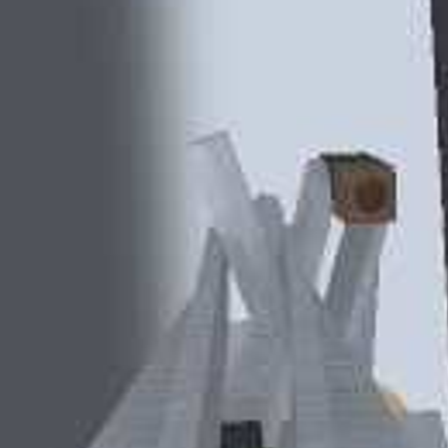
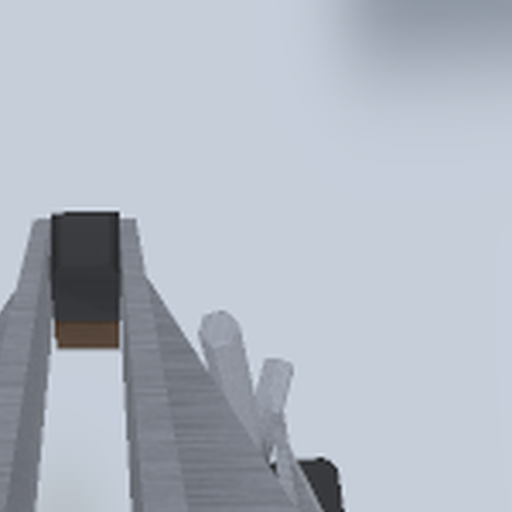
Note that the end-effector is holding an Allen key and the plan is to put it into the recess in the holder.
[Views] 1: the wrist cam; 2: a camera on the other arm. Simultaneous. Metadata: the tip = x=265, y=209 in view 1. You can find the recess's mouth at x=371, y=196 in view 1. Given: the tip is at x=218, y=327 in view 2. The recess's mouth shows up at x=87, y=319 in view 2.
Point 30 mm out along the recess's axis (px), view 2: x=90, y=397
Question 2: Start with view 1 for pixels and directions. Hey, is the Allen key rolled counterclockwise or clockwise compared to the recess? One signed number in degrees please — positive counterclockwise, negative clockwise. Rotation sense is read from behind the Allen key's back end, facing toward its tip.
19
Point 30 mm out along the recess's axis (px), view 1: x=419, y=225
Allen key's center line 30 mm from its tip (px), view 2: x=237, y=403
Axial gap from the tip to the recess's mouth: 0.6 mm
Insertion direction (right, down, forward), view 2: [-0.03, -0.55, -0.84]
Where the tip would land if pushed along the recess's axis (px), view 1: x=265, y=208
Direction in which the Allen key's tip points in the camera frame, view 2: [-0.21, -0.54, -0.82]
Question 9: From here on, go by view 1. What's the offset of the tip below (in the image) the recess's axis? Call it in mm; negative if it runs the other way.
1.8
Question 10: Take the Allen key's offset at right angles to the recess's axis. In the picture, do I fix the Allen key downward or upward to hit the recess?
Fix it upward in the picture.
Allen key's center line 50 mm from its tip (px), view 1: x=262, y=270
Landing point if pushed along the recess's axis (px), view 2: x=218, y=325
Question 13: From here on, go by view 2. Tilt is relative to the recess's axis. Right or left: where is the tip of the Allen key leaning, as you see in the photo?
left
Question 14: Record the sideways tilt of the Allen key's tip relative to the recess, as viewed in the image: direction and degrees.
Left, 10°
